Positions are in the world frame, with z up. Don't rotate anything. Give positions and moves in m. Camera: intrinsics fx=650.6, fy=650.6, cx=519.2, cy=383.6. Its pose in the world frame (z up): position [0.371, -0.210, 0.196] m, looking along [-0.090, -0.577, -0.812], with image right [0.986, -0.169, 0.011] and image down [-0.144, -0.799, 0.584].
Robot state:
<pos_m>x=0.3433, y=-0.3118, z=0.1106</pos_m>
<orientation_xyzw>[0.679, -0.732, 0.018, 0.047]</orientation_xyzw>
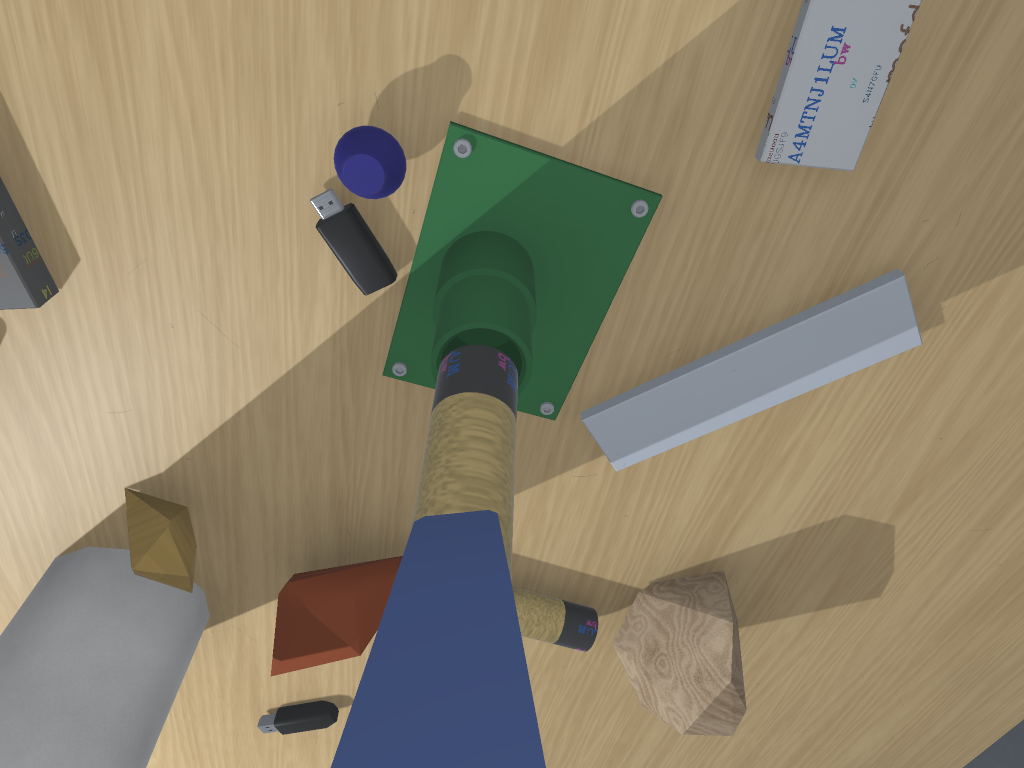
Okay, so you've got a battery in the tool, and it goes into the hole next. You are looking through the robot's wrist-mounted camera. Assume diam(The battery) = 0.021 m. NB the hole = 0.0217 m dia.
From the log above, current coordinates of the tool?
x=0.3433, y=-0.3118, z=0.1106
